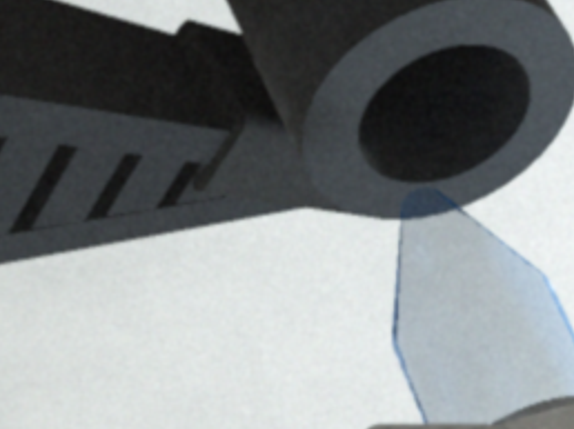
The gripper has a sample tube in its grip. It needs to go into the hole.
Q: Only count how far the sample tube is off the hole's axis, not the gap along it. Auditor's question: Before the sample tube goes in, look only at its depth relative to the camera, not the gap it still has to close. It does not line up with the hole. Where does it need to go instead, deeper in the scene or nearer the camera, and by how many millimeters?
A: Nearer the camera, 0.7 mm
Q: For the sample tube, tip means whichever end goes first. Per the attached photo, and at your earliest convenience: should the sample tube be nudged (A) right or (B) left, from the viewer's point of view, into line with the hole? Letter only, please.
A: A
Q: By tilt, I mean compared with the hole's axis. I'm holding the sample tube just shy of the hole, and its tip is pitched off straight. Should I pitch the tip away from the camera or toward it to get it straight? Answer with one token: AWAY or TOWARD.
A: AWAY
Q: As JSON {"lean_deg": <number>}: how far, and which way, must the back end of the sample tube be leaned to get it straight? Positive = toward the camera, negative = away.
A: {"lean_deg": 2}
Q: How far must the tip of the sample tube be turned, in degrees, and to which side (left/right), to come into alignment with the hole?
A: 3 degrees, left
